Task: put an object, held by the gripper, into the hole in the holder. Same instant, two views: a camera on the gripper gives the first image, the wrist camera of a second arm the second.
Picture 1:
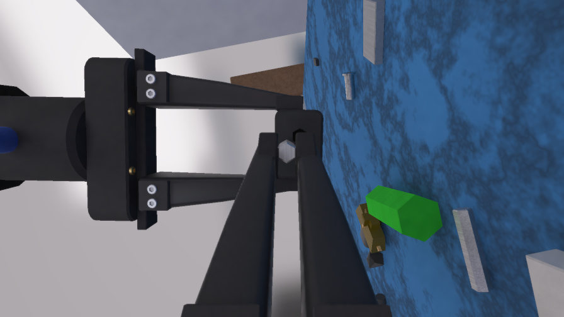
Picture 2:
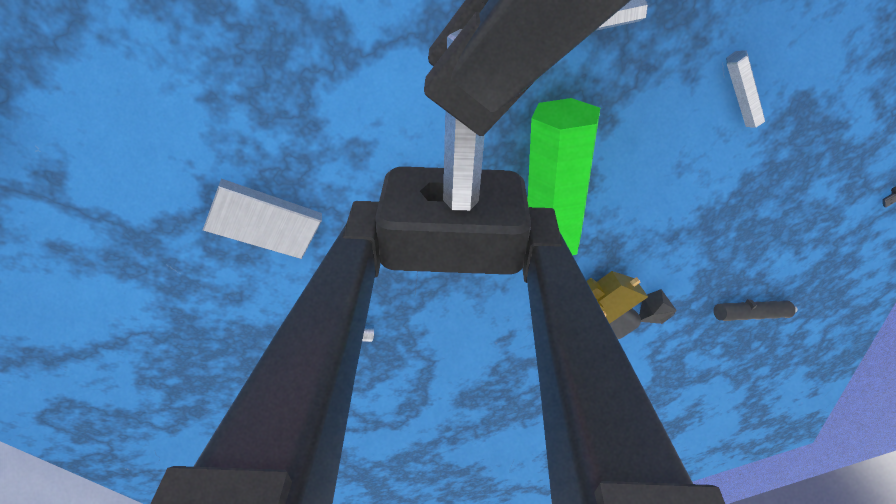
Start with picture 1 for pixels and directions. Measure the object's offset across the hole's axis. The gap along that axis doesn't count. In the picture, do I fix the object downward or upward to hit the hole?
Fix it upward in the picture.

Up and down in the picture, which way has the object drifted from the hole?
Down

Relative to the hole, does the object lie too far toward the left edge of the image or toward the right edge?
It lies too far toward the left edge.
